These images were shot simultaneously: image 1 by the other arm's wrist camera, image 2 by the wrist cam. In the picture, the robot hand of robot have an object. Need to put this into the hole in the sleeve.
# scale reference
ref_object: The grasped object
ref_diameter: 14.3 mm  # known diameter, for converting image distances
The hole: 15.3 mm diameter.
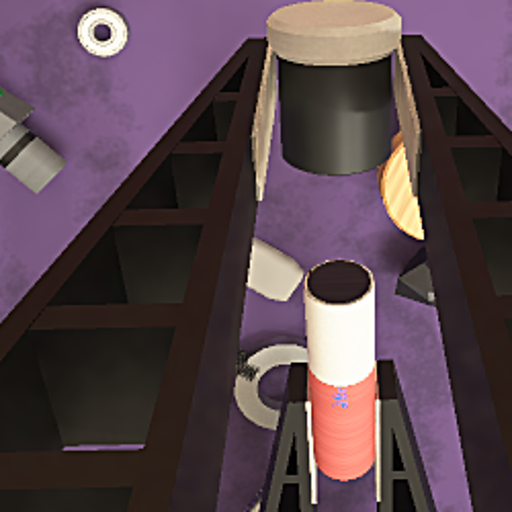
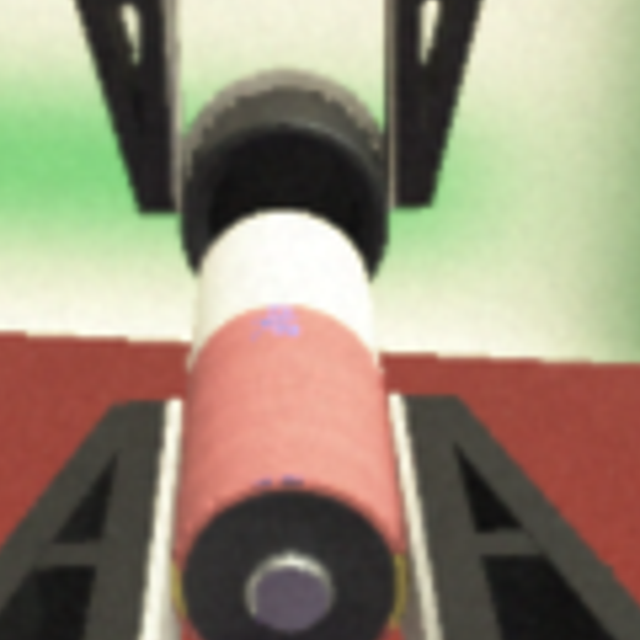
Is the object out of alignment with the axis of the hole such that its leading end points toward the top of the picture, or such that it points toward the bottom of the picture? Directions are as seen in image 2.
Up
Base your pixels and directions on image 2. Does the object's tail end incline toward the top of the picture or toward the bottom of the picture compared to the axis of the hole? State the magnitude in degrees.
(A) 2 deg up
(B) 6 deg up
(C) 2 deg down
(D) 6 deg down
D
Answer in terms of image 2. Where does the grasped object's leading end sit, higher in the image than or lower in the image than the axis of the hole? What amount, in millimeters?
Higher, 0.5 mm
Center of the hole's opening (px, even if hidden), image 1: [336, 152]
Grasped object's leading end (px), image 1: [338, 280]
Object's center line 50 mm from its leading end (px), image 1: [344, 452]
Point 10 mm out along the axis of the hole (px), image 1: [337, 199]
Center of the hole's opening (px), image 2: [284, 226]
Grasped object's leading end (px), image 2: [282, 294]
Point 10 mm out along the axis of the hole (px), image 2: [284, 249]
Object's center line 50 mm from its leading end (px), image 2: [289, 587]
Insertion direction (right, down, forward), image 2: [-0.01, -0.38, 0.93]
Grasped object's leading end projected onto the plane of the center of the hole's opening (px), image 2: [283, 222]
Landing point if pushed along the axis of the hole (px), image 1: [336, 153]
